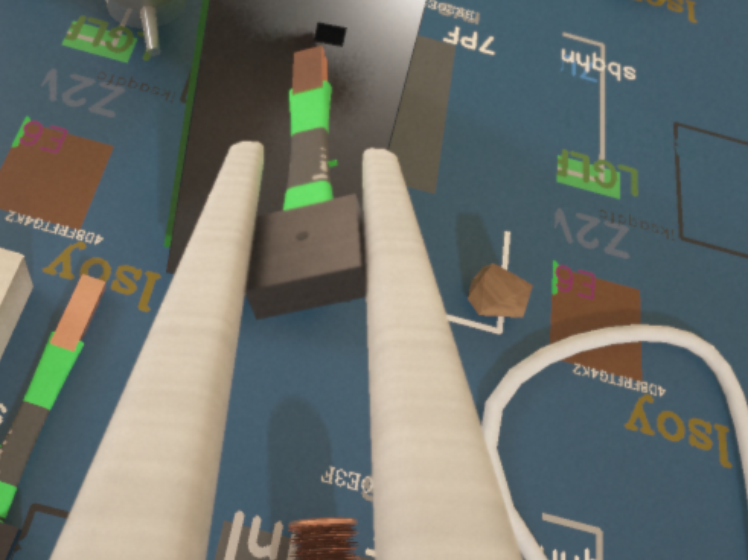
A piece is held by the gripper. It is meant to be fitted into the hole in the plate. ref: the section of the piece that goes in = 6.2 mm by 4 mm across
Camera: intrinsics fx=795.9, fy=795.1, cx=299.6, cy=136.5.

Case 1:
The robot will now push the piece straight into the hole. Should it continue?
No. Tilt the piece's rear end 2° right and 10° up in the image, pivoting on its leading end. Twist it 28° clockwise, as seen from its rear end. Move the piece 5 mm right and 3 mm up in the image. Then push it straight in.

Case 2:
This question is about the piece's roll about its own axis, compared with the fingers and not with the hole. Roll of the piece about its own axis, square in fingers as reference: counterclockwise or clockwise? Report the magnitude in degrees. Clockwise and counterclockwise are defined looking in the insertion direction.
counterclockwise, 19°
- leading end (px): [310, 56]
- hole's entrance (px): [330, 34]
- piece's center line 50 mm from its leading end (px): [308, 190]
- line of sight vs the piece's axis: 26°
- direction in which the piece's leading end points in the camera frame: [0.02, -0.52, 0.85]
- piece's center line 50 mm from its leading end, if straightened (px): [320, 141]
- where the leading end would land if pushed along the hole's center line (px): [309, 48]
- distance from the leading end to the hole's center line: 6 mm
